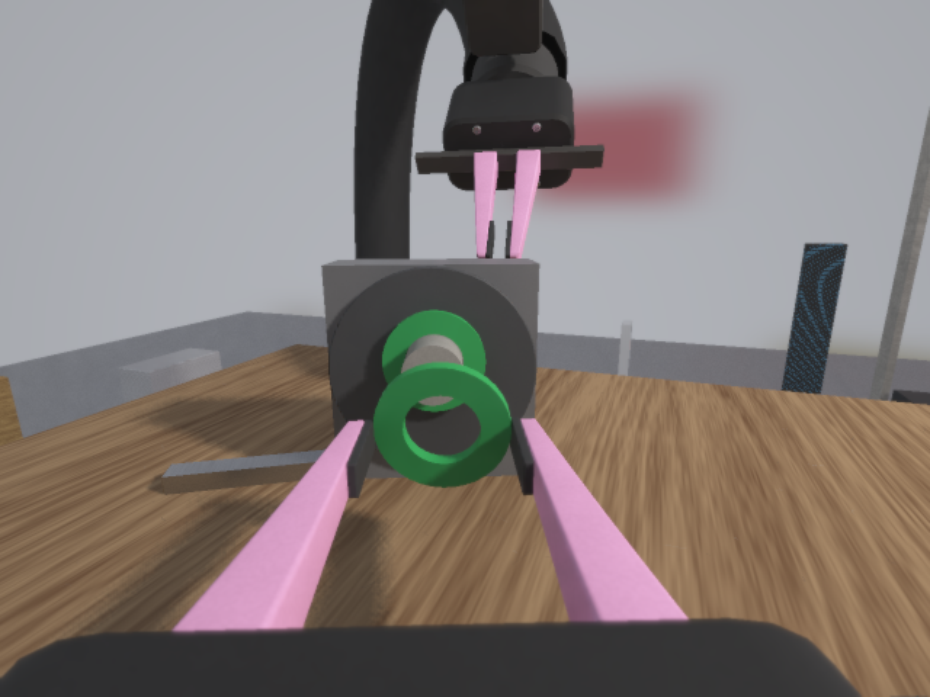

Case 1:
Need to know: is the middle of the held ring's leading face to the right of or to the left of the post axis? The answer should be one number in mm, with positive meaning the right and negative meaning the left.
+4.3
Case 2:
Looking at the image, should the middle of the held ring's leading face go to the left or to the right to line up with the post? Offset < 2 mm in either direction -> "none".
Left
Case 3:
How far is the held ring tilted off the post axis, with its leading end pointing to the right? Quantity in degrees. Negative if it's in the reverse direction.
+3
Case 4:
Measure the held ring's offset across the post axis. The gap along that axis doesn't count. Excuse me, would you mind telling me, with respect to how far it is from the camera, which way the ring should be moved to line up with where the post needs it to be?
Nearer the camera
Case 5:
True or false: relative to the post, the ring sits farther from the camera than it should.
True
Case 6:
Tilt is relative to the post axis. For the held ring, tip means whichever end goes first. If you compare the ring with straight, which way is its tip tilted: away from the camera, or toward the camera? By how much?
Toward the camera, 8 degrees
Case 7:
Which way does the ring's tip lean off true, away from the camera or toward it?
Toward
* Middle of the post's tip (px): (432, 376)
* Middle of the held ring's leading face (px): (443, 423)
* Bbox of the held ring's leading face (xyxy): [376, 362, 510, 478]
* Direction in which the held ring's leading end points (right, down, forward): [0.04, -0.38, 0.92]
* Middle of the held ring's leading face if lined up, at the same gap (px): (429, 407)
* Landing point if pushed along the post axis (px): (444, 389)
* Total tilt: 9 degrees
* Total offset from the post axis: 6.1 mm
